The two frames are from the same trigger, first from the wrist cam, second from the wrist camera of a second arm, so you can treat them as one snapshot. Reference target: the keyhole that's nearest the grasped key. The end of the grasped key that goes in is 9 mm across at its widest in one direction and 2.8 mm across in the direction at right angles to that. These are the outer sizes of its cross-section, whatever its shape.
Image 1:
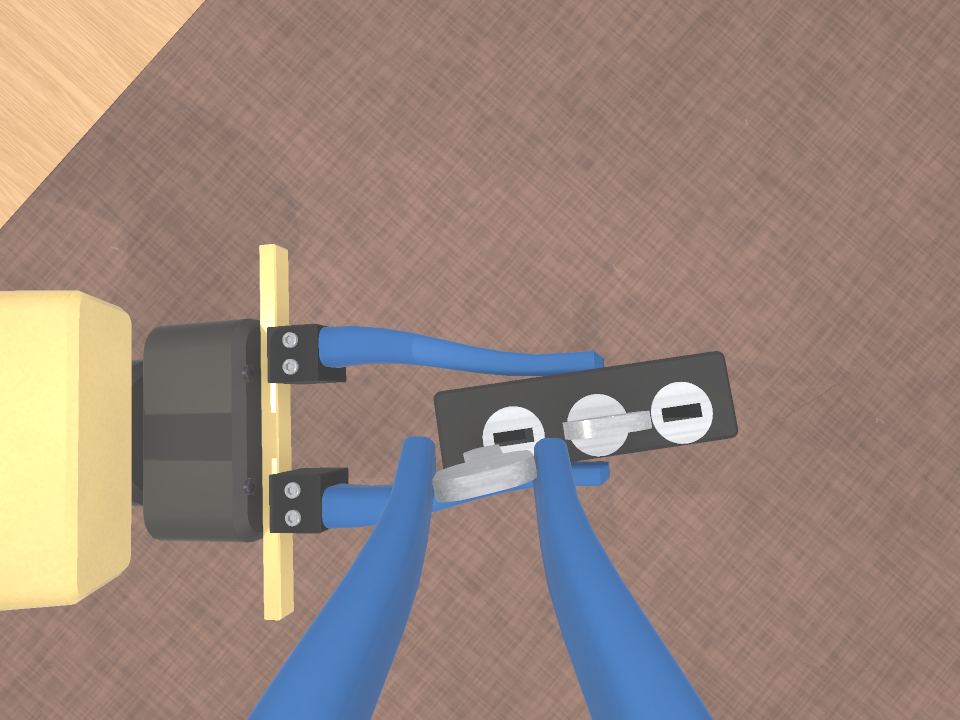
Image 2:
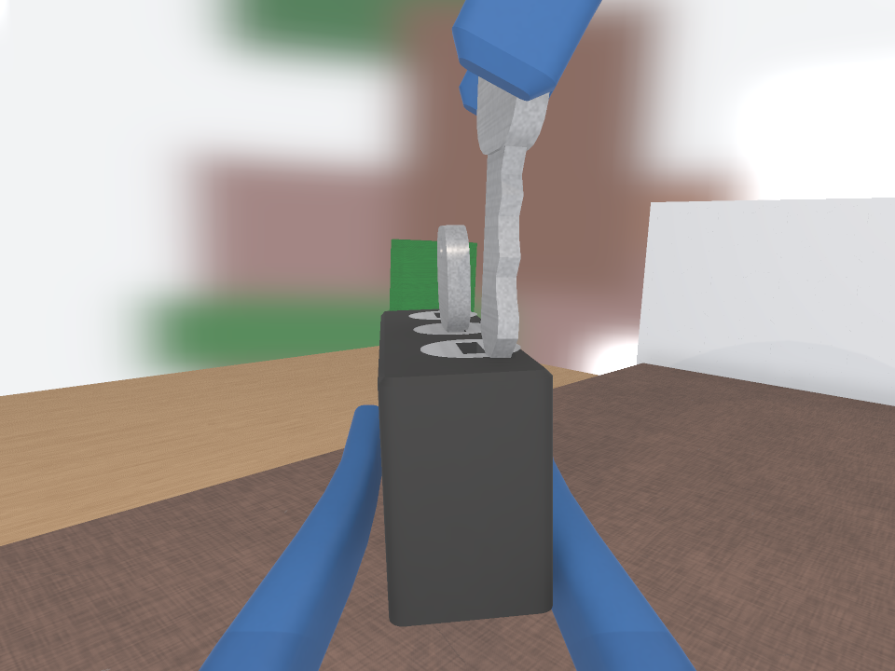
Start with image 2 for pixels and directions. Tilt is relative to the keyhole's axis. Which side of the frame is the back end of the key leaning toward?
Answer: Right
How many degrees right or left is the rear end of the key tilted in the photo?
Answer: 3.4° right.
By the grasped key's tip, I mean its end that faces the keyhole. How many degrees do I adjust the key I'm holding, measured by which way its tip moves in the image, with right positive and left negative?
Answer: 3.4°
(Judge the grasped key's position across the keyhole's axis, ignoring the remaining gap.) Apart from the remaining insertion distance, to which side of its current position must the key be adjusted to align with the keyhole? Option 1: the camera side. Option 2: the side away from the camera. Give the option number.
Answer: 2
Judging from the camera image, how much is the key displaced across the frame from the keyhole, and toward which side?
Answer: 4 mm toward the right
